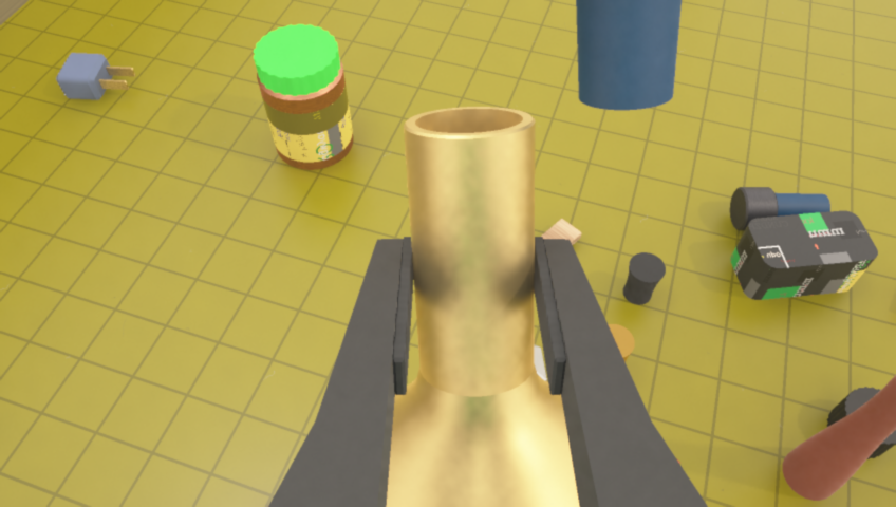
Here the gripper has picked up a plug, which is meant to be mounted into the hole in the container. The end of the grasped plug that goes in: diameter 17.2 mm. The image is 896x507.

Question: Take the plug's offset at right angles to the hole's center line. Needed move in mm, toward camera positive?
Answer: 12.9 mm
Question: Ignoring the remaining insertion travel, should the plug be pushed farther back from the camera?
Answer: No.
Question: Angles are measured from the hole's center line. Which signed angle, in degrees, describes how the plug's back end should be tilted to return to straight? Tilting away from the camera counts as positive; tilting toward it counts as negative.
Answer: +5°
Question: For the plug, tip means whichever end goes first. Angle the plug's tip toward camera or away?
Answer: toward
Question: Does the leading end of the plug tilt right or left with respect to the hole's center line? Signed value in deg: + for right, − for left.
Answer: +2
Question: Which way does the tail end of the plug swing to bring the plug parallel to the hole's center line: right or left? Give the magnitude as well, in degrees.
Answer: Right, 2°
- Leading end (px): (625, 96)
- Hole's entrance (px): (468, 120)
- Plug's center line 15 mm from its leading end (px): (627, 6)
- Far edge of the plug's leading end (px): (621, 83)
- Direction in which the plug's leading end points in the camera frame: [0.09, 0.88, 0.47]
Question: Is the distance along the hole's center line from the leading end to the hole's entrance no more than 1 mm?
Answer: Yes
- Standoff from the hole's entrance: 0.9 mm
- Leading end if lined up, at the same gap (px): (468, 114)
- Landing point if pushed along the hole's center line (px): (624, 101)
